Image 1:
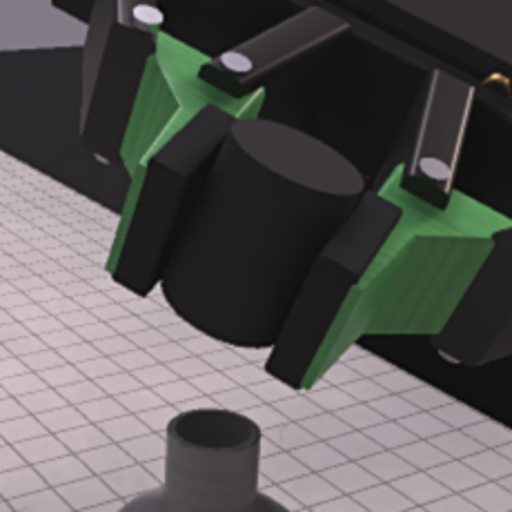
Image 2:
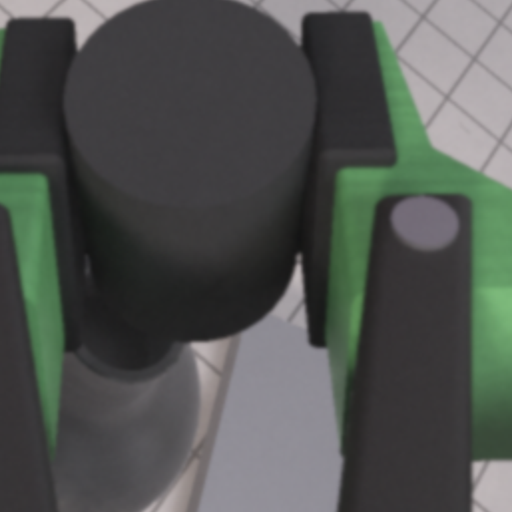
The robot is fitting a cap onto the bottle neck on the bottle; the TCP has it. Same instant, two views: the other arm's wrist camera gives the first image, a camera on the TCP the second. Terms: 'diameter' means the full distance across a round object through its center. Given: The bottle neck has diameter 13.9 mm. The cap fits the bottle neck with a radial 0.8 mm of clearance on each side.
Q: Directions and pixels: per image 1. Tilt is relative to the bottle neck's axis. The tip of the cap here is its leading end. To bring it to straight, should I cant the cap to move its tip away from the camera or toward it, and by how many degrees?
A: Tip toward the camera, 8°
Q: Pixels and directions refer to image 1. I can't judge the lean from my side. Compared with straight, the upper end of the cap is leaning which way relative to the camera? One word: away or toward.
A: toward
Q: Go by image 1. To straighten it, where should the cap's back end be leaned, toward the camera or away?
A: It should be leaned away from the camera.
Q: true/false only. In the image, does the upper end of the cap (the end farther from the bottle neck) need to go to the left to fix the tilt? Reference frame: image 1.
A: true
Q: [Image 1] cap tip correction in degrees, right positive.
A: 20
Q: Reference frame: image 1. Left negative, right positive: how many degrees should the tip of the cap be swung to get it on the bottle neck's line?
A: 20°
